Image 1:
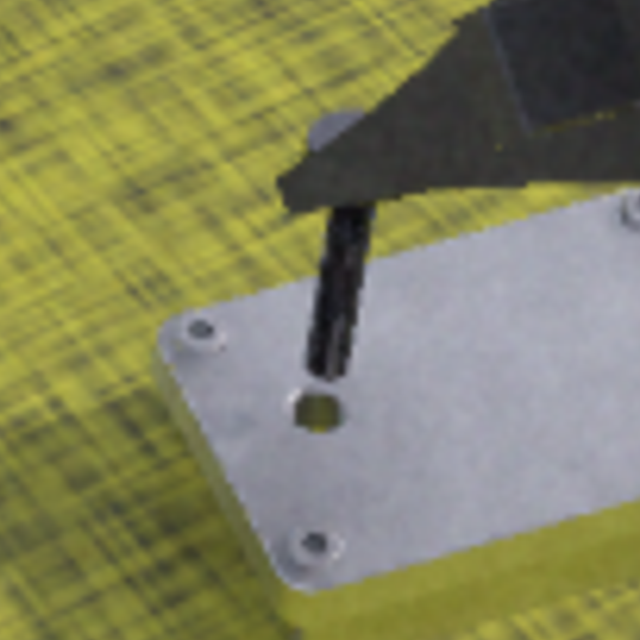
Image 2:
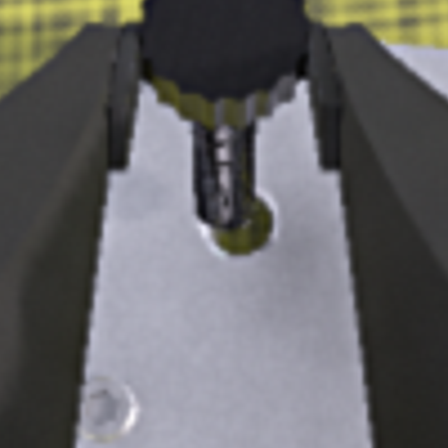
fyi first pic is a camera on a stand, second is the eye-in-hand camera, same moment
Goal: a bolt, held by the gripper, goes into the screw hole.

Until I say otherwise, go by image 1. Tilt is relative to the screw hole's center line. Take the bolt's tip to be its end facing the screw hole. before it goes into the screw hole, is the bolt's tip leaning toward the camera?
yes

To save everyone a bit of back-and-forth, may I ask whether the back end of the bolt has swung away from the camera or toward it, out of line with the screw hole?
Away

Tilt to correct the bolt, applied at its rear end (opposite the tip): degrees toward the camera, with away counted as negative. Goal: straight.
13°

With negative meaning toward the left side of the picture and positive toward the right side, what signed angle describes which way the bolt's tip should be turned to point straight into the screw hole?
+3°

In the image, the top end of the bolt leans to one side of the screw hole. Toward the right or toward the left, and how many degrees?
Toward the right, 3°

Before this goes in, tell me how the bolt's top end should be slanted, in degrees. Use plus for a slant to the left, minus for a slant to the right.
+3°
